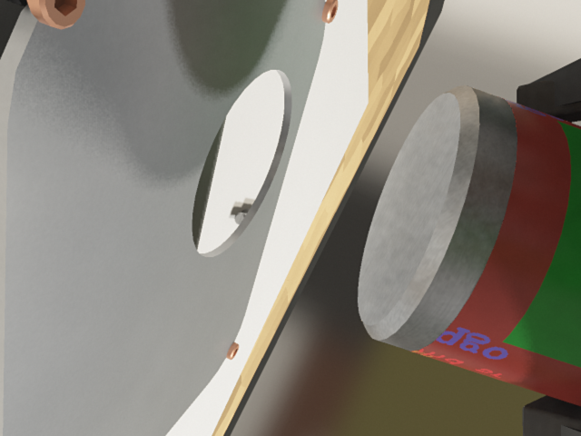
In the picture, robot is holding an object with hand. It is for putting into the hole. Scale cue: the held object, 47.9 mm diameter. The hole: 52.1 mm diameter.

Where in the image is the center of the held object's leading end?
(401, 209)
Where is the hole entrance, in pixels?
(247, 167)
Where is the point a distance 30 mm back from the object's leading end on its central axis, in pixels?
(551, 260)
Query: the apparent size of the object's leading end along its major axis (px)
245 px
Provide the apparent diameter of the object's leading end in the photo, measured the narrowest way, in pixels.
62 px
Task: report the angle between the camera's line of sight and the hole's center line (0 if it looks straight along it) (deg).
70°
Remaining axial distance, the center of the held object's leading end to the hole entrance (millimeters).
42 mm
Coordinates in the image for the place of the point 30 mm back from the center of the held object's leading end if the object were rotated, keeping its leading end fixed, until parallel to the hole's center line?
(566, 277)
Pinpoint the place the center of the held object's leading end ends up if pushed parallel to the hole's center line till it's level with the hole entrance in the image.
(203, 127)
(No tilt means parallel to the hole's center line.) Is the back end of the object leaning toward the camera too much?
No
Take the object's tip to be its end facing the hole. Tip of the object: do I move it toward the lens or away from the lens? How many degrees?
Away from the lens, 16°
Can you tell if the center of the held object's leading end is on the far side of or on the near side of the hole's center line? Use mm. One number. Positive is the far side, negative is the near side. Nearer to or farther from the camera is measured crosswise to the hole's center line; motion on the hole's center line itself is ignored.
-32
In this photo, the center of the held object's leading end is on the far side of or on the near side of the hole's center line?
Near side
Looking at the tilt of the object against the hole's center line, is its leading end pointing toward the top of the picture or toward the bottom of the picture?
Down
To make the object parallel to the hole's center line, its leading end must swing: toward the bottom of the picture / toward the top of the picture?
Up
